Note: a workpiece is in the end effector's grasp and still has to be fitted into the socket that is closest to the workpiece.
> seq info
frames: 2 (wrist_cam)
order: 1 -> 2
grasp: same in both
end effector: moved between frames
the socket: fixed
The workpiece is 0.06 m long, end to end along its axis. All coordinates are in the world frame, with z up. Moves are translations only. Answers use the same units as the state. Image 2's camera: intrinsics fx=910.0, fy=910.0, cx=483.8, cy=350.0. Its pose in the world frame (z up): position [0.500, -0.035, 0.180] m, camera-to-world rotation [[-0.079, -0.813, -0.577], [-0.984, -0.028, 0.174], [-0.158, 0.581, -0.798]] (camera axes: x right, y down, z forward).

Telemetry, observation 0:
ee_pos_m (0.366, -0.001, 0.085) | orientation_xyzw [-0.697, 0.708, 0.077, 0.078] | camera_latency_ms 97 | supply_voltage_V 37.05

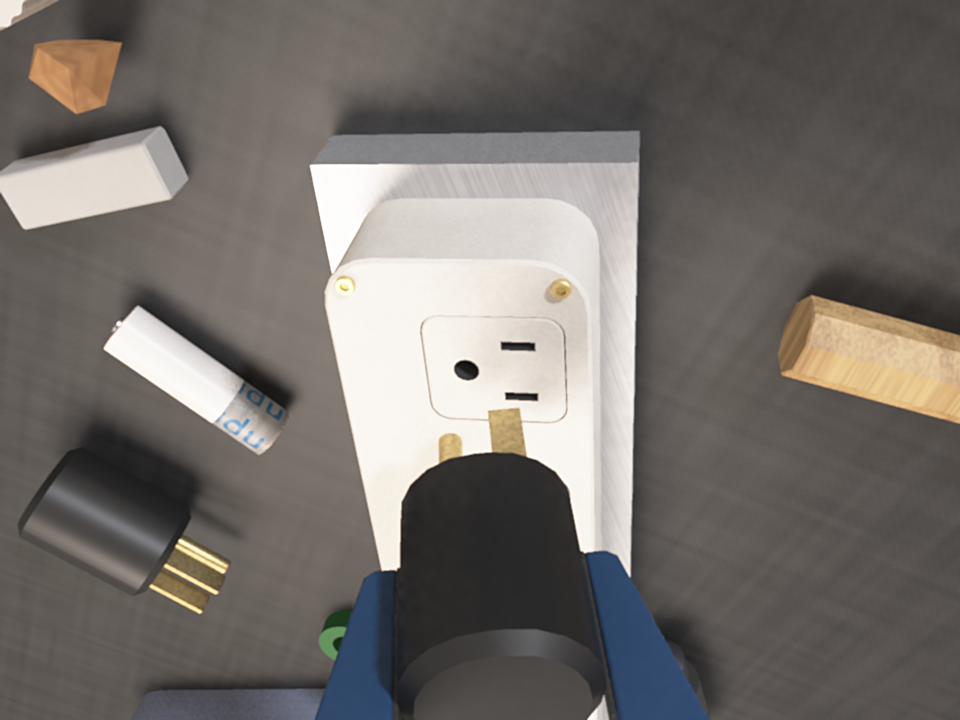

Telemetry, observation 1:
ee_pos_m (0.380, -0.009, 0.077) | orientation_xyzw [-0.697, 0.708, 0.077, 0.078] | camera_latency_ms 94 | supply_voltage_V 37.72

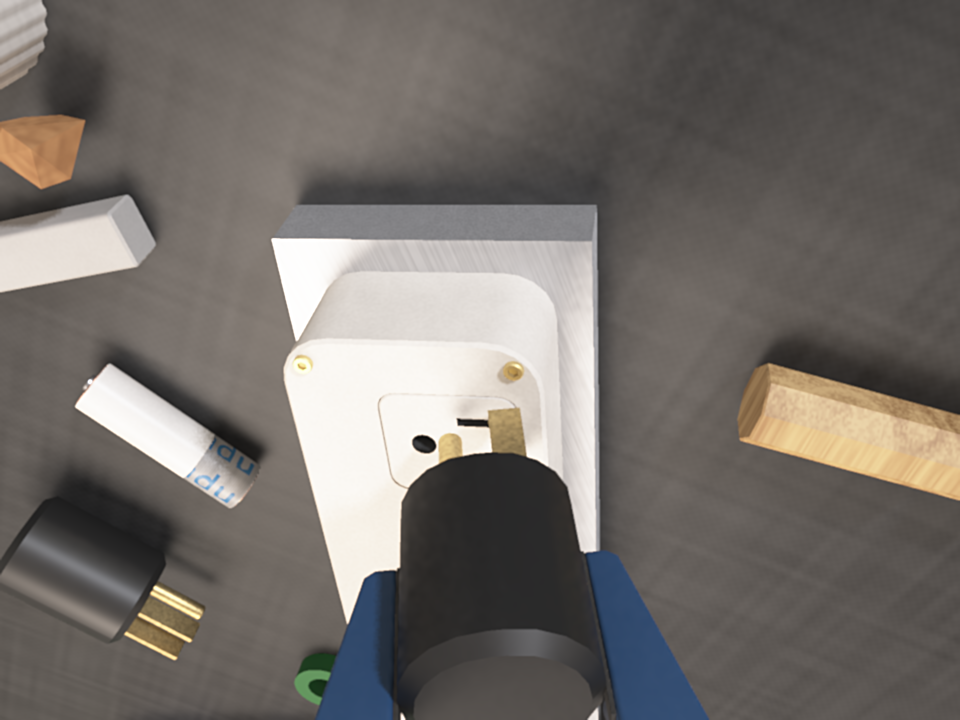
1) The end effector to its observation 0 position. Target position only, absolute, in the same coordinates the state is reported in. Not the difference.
(0.366, -0.001, 0.085)
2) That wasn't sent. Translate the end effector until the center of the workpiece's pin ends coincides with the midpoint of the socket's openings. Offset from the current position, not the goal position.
(-0.006, 0.007, -0.004)
